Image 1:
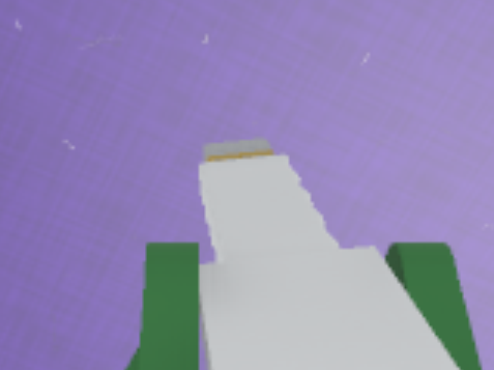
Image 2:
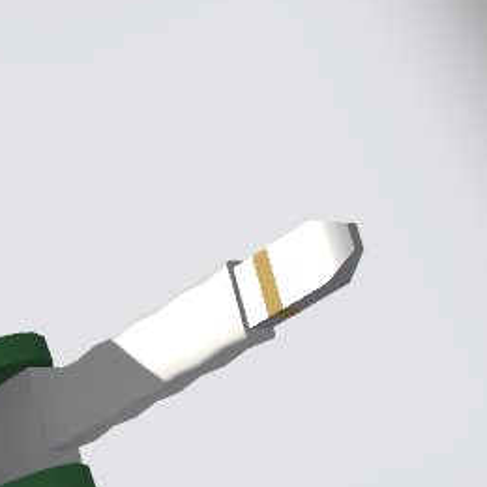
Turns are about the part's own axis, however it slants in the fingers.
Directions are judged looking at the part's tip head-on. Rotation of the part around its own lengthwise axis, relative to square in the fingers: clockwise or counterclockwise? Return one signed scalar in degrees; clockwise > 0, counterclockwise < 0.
6
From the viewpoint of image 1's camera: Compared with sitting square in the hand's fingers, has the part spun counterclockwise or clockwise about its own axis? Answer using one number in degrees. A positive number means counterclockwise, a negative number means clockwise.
6
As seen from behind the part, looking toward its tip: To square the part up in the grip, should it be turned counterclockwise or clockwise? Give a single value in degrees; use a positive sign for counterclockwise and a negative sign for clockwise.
-6
